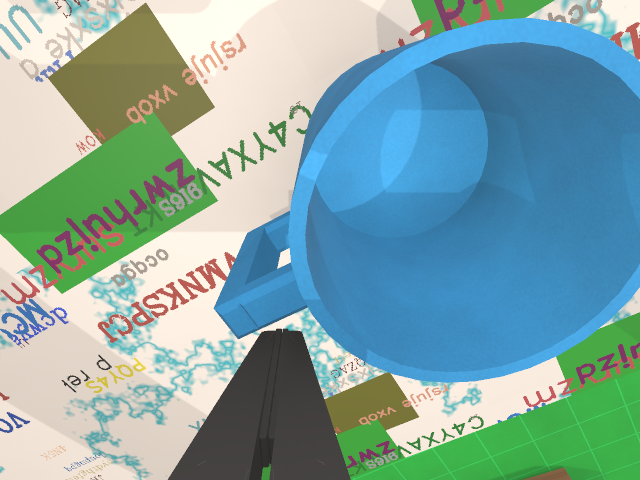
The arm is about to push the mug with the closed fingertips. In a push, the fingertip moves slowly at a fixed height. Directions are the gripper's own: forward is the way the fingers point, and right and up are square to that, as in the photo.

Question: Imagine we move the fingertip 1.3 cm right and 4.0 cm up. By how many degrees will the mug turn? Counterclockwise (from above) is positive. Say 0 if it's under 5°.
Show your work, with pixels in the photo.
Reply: The push goes from (283, 341) to (329, 209).
In the photo, it goes mostly up.
The center of mass is at (402, 186). Projected to the push's height, it's at (431, 225).
The push's line passes left of the center of mass.
Pushing up, left of the center of mass, turns it clockwise.
Answer: -32
